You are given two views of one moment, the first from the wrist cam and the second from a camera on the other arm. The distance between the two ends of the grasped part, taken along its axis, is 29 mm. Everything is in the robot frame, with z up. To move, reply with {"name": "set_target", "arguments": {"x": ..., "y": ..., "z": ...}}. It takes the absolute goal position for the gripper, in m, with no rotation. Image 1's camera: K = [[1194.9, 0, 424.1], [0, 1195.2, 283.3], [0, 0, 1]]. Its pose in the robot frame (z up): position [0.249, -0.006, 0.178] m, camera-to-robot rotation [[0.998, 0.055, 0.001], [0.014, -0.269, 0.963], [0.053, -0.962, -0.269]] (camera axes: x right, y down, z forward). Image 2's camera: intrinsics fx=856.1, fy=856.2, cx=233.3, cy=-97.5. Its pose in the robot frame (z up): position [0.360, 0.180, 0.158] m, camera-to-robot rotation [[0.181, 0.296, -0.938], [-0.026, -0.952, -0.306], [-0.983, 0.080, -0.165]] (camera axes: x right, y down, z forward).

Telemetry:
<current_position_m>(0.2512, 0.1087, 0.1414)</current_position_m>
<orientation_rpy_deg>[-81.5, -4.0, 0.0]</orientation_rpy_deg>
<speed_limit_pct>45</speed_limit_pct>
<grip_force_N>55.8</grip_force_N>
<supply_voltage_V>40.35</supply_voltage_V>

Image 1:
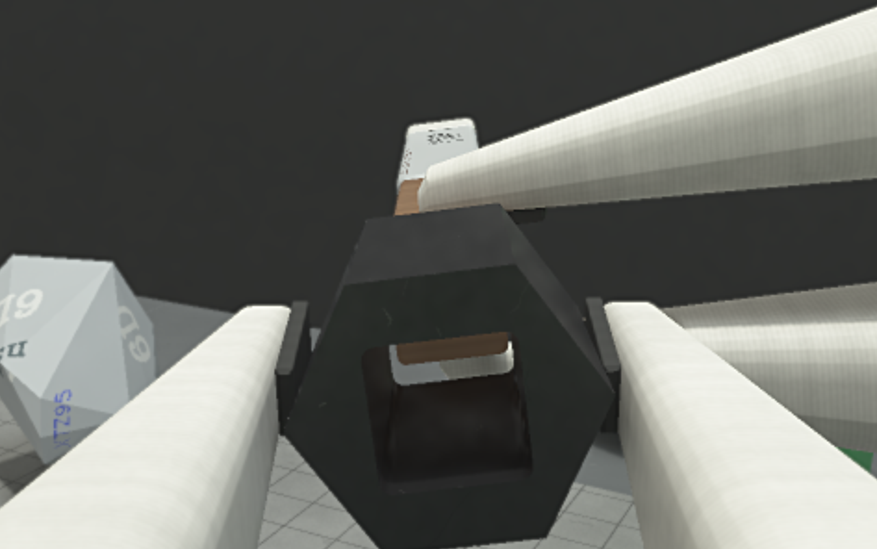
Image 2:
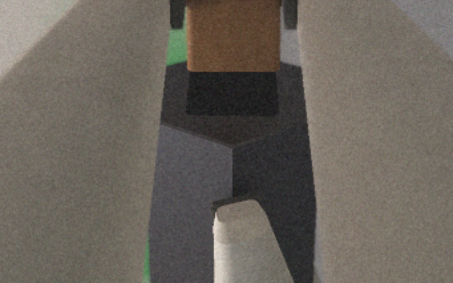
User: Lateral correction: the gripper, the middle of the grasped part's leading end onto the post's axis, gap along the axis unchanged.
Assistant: {"name": "set_target", "arguments": {"x": 0.2512, "y": 0.1087, "z": 0.1413}}
